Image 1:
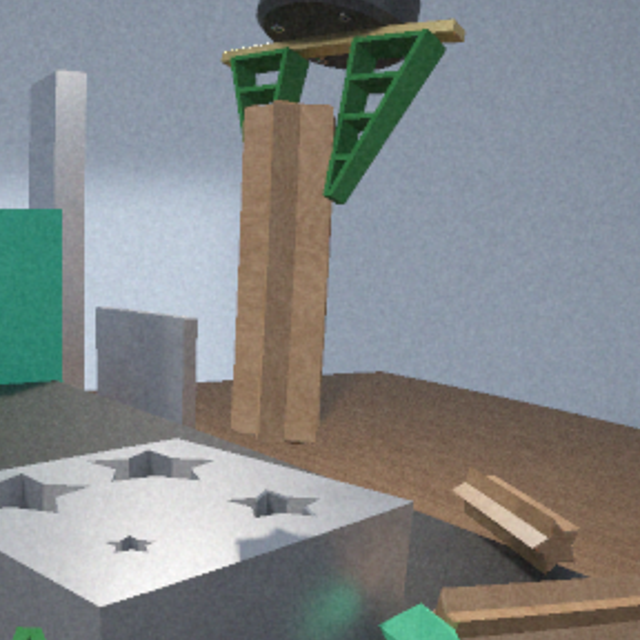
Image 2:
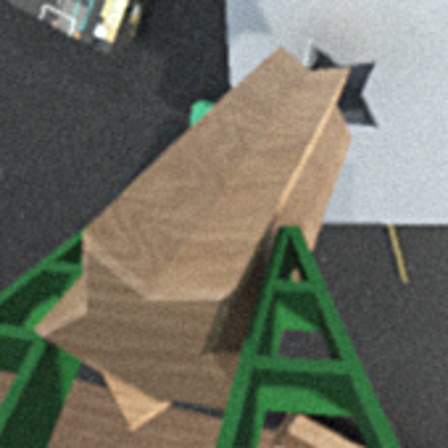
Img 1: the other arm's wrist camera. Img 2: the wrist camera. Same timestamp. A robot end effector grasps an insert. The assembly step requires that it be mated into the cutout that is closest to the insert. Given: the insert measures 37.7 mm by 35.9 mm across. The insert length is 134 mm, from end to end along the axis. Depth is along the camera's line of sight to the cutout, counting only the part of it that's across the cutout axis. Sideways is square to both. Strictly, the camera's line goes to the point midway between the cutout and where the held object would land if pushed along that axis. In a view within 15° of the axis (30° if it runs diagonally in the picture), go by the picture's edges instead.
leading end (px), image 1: (277, 435)
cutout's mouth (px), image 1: (277, 504)
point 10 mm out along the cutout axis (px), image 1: (278, 481)
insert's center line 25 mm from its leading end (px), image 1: (281, 375)
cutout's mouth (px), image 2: (330, 95)
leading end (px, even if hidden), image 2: (302, 101)
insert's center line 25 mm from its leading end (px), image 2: (286, 125)
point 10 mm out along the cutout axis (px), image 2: (326, 103)
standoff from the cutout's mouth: 32.3 mm
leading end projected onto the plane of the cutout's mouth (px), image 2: (316, 77)
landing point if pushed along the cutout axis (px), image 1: (274, 509)

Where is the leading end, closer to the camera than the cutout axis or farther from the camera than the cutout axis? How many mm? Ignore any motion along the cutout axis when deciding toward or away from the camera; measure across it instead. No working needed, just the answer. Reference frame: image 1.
8.5 mm closer

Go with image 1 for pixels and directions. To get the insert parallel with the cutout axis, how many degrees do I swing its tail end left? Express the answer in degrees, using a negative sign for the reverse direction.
+1

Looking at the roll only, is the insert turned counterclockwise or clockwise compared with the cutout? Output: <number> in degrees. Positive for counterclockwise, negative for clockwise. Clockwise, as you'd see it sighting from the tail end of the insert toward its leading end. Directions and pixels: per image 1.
0

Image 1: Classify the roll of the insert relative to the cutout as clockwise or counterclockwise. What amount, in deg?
0°

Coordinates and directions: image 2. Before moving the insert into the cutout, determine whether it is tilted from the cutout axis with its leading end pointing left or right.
right

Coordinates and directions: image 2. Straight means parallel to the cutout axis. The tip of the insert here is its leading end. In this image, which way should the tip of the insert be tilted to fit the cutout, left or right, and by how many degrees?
Left, 2 degrees
